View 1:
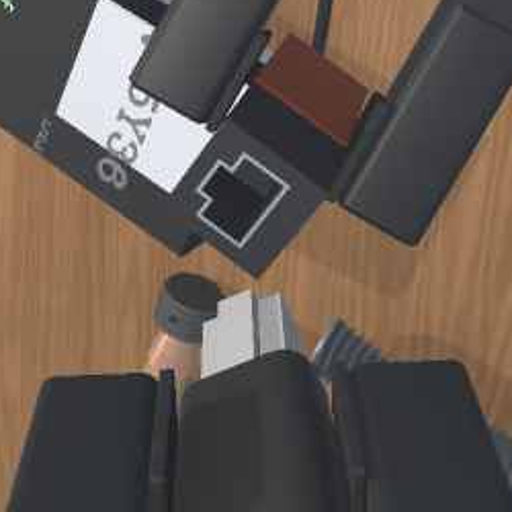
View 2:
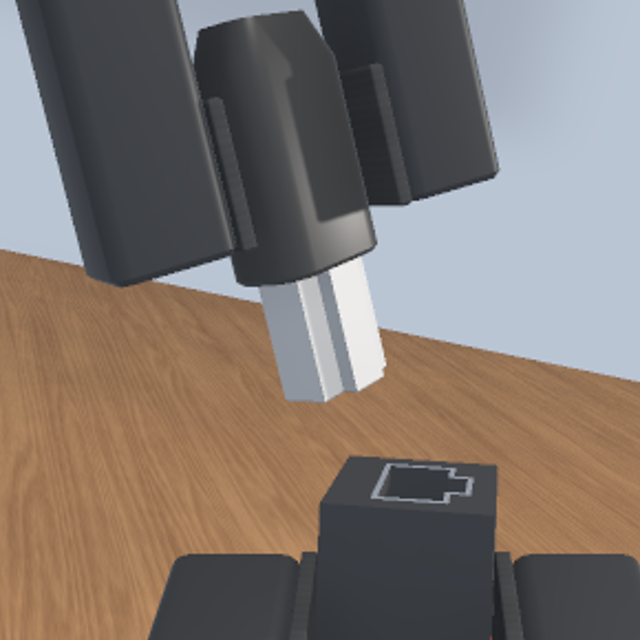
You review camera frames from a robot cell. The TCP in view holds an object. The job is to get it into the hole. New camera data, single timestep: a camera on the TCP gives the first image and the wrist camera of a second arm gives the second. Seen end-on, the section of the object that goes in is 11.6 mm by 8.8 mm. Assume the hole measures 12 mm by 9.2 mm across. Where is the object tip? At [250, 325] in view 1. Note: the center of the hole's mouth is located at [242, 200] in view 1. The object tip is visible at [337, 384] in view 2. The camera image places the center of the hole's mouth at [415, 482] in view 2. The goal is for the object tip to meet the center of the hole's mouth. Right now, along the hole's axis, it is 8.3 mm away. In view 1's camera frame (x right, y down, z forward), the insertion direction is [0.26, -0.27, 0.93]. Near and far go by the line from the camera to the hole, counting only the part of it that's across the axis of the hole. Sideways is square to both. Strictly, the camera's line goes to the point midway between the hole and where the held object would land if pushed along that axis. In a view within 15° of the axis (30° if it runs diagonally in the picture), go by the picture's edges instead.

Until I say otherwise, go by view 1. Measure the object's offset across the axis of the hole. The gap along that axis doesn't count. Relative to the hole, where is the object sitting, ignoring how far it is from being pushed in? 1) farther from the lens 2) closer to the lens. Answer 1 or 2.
1

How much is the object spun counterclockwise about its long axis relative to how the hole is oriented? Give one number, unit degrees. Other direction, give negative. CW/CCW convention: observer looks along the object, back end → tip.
-31.8

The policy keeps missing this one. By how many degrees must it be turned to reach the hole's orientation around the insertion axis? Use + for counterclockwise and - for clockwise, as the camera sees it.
31.8°

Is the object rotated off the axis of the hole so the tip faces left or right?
Left
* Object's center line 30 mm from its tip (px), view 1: [258, 495]
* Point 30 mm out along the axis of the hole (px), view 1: [174, 319]
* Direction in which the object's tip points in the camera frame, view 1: [-0.01, -0.30, 0.95]
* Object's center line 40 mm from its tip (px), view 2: [261, 63]
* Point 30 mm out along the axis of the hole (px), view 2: [425, 212]
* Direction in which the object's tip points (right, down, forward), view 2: [0.22, 0.97, 0.10]
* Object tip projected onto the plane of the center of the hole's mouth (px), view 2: [335, 452]
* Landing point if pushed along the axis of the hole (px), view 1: [264, 292]
